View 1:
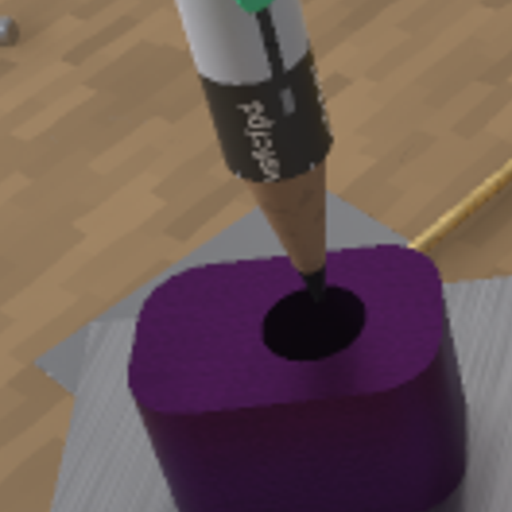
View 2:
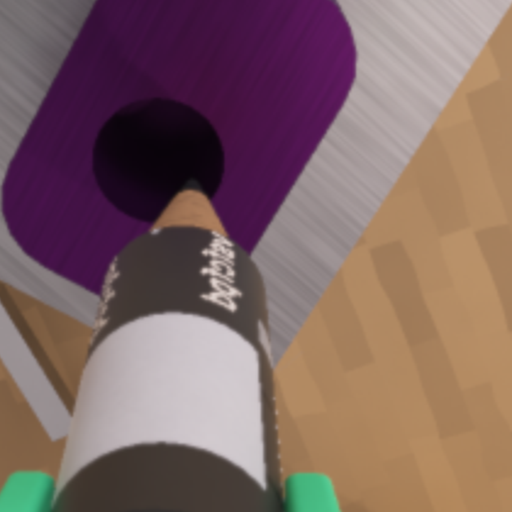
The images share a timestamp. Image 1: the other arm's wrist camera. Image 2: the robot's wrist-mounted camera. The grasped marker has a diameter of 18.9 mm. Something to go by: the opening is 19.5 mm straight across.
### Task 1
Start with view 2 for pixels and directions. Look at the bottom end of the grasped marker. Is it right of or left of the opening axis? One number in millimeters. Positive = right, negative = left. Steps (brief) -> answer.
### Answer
Leading end at (192, 185), opening at (158, 161)
Gap along the axis ≈ 0.2 mm
Pushed straight in, it lands at (192, 185)
Its miss has a component of 36.9 px right
Scale that way ≈ 6.81 px/mm
Offset = 36.9 / 6.81 = 5.4 mm
So: +5.4
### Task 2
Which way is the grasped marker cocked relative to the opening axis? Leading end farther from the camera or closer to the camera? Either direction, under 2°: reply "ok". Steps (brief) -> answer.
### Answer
If it were straight, the grasped marker would be seen about 21° from end-on
It's seen about 21° from end-on
Its rear end leans 21 - 21 = 0°
So: ok
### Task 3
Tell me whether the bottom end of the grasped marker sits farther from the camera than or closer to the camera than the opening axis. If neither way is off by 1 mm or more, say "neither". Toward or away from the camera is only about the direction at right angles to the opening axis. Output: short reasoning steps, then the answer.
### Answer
View 2: leading end at (192, 185), opening at (158, 161)
View 1: leading end at (319, 297), opening at (313, 322)
Let g be the gap along the axis, d the offset away from view 2's camera, and s the offset to the right in view 2
s ≈ 5.4 mm
In view 2 it looks 2.6 mm out along the axis: 0.34 g + 0.94 d - 0.05 s = 2.6
In view 1 it looks 4.1 mm out along the axis: 0.72 g + 0.1 d + 0.69 s = 4.1
Solving: g = 0.1 mm, d = 3.0 mm
So: Farther
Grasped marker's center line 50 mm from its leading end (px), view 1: (262, 89)
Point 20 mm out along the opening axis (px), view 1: (292, 244)
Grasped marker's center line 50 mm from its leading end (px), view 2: (179, 357)
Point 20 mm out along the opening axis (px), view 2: (149, 213)
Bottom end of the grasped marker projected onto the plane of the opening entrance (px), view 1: (319, 298)
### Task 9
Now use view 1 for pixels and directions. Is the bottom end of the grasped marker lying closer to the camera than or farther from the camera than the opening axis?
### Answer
Farther
